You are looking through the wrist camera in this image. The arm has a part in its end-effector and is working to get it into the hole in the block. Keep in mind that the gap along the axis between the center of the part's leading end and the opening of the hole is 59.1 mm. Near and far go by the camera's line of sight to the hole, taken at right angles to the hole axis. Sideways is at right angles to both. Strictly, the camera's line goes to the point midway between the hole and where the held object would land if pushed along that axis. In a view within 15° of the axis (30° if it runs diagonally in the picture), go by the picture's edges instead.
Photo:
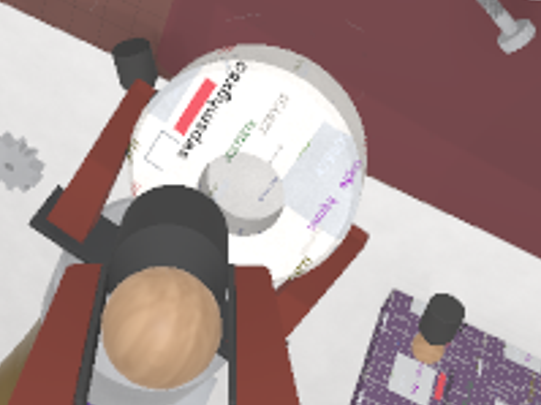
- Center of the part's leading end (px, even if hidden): [174, 234]
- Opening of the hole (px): [240, 194]
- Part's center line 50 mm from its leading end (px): [158, 348]
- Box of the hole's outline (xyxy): [197, 152, 284, 236]
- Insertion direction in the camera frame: [0.20, -0.28, 0.94]
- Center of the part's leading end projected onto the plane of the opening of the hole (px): [228, 154]
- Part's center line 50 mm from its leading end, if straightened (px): [100, 344]
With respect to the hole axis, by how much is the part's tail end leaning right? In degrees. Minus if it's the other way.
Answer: 10
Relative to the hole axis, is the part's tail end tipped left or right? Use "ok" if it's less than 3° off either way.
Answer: Right
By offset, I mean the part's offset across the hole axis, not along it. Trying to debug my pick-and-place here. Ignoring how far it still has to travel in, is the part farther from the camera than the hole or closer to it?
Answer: Closer
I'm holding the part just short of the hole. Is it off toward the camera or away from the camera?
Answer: It's off toward the camera.
